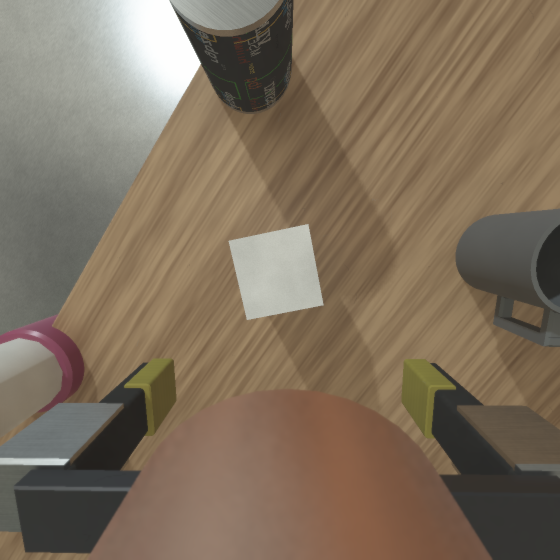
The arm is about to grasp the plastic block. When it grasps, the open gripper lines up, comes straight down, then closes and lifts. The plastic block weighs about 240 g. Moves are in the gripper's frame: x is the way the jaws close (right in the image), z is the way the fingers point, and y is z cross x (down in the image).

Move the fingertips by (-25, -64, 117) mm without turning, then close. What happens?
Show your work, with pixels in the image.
Open fingertips: (194, 241) and (322, 239)
Their height above the table: 39 mm
Way in: clear.
The fingers overlap it by 41 mm from their tips.
Width at the pads: 60 mm
Once gripped, the pads press on it about 10° from head-on.
Weight: about 240 g
Center of mass: (278, 267), 25 mm horizontally from the middle of where it's gripped
The pads can hold that.
Answer: It's held firmly, and lifts cleanly.

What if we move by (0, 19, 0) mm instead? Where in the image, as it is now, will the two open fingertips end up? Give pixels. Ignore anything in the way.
(178, 416) and (399, 417)

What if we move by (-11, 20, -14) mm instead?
(142, 438) and (386, 440)

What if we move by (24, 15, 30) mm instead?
(237, 378) and (421, 379)

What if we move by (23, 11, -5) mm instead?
(221, 408) and (455, 409)

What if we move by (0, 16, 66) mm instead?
(212, 354) and (363, 355)

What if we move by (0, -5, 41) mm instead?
(200, 339) and (376, 339)

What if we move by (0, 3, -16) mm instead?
(161, 406) and (416, 408)
